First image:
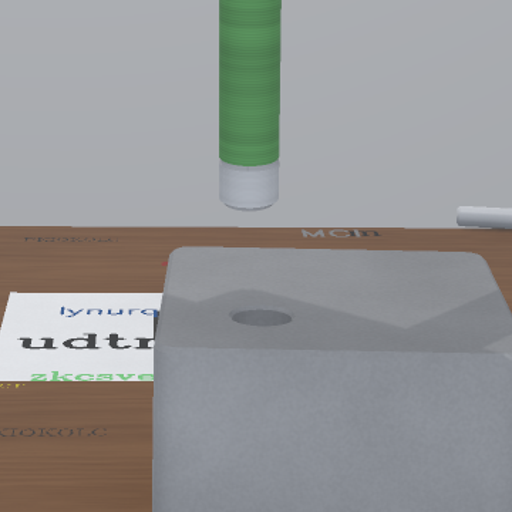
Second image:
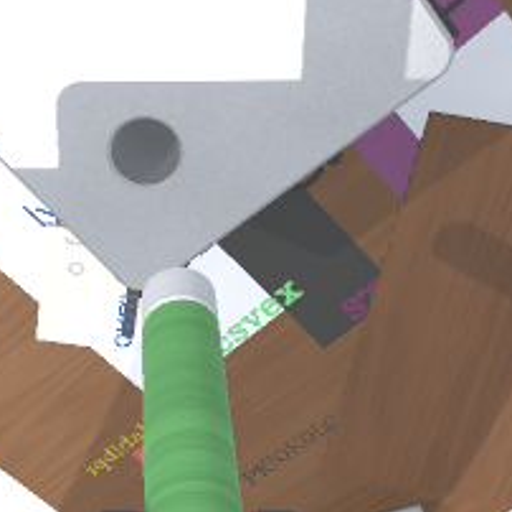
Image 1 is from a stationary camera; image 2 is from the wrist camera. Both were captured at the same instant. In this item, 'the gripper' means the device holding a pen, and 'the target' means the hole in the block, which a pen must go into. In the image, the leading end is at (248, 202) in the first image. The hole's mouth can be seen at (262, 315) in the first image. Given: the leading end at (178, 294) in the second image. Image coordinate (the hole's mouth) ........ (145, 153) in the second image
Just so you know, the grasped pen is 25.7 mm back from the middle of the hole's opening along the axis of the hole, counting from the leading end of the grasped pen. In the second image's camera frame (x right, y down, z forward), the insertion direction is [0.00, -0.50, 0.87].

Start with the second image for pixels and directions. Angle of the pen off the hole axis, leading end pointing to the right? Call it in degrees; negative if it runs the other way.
-4

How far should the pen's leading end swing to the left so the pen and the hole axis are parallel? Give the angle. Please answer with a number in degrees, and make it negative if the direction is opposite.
-4

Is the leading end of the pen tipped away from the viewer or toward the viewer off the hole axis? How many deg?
5° toward

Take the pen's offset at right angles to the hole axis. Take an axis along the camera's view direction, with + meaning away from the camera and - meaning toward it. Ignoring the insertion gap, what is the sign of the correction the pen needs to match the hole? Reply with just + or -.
-

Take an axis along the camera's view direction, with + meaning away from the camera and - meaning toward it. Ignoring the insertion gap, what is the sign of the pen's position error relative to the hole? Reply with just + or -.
+
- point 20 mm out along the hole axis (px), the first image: (264, 214)
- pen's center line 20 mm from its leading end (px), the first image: (249, 97)
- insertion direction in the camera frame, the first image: [-0.02, 0.98, 0.19]
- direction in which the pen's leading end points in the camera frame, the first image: [-0.01, 0.95, 0.30]
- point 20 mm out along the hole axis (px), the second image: (137, 203)
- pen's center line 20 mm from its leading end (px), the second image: (184, 383)
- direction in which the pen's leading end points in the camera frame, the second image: [-0.06, -0.58, 0.81]
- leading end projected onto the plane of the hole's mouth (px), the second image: (182, 220)
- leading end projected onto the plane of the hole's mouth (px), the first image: (245, 337)
